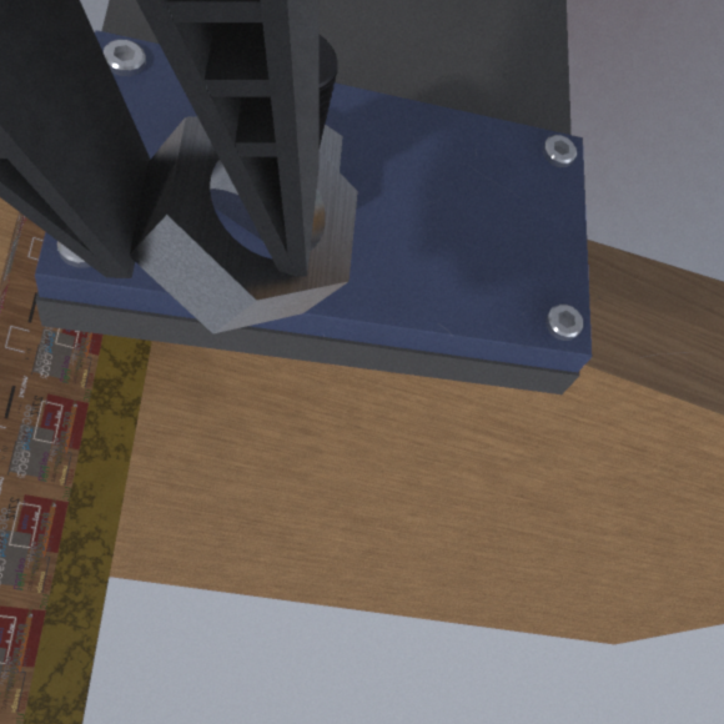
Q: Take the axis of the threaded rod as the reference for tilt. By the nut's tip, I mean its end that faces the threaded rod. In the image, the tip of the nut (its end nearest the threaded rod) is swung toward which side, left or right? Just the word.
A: left
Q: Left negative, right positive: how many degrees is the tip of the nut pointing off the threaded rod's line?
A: -21.4°
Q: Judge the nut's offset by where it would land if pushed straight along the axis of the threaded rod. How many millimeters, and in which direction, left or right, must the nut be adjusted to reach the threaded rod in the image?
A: 4.7 mm, right
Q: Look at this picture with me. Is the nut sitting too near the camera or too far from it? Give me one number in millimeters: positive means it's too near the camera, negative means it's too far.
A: +39.6 mm
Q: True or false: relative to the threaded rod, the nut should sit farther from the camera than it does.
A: True
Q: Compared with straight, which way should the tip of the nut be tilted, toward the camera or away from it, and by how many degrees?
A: Toward the camera, 1.9°
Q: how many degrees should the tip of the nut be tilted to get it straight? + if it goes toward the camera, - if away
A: +1.9°
